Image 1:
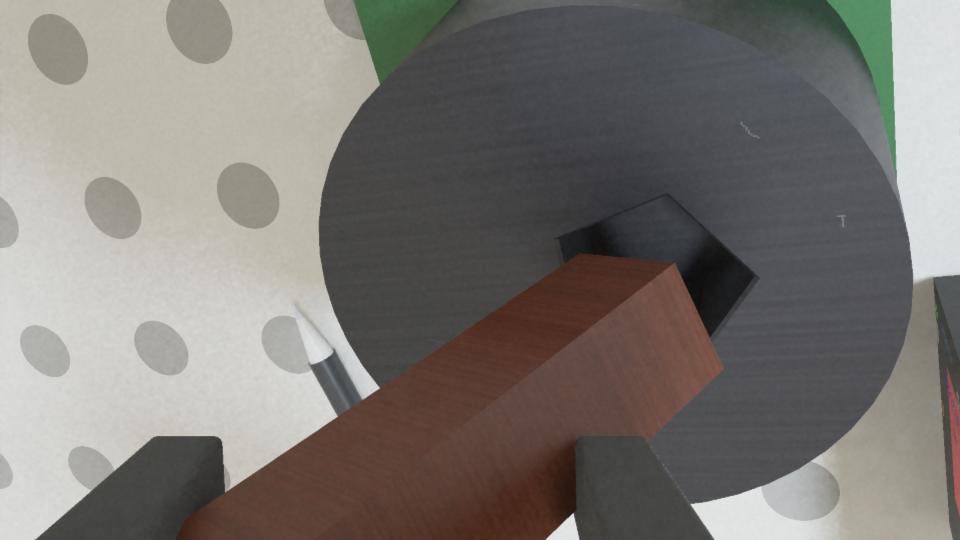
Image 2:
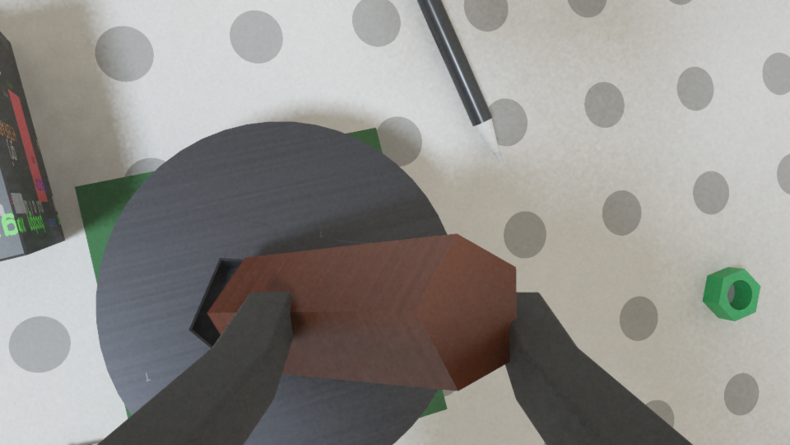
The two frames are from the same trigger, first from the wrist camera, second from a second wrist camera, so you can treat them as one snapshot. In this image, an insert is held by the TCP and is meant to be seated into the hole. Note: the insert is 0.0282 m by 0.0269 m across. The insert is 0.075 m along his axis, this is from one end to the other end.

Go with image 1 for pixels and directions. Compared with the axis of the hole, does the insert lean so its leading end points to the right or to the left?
right

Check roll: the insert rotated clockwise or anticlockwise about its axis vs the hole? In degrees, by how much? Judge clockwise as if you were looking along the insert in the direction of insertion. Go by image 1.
15 deg clockwise

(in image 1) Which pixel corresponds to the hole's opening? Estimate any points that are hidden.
(649, 285)

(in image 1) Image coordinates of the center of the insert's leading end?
(638, 328)

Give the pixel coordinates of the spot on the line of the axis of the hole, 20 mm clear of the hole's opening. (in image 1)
(634, 358)

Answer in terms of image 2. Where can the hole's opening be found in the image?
(254, 313)

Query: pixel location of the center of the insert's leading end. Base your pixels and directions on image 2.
(259, 313)

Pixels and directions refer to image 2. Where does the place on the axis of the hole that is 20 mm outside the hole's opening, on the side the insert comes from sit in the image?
(261, 312)

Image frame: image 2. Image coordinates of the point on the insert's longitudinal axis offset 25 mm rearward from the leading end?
(316, 312)

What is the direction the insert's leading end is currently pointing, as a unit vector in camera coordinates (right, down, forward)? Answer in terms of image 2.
[-0.66, 0.09, 0.74]

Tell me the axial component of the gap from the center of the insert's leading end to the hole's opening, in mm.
12.5

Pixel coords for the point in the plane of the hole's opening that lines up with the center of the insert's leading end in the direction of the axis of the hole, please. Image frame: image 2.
(255, 313)

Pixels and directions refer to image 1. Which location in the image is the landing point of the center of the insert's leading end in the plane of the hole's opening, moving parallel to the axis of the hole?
(647, 284)
